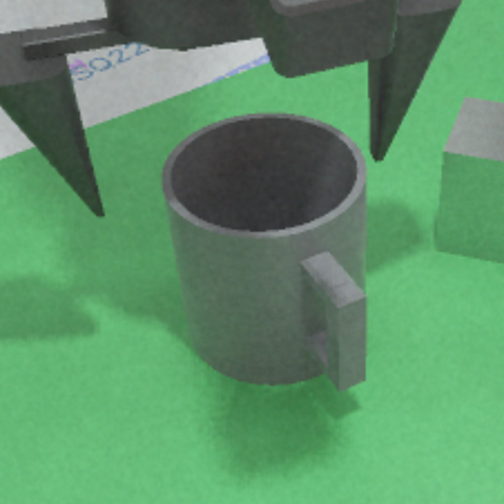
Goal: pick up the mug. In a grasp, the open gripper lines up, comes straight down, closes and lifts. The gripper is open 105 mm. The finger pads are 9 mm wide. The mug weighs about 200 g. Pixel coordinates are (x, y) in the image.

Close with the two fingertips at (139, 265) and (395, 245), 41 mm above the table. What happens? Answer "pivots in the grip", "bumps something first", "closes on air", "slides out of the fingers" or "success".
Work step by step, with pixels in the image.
Way in: clear.
The fingers overlap it by 38 mm from their tips.
Width at the pads: 77 mm
Once gripped, the pads press on it head-on.
Weight: about 200 g
Center of mass: (278, 270), 5 mm horizontally from the middle of where it's gripped
The pads can hold that.
Answer: success
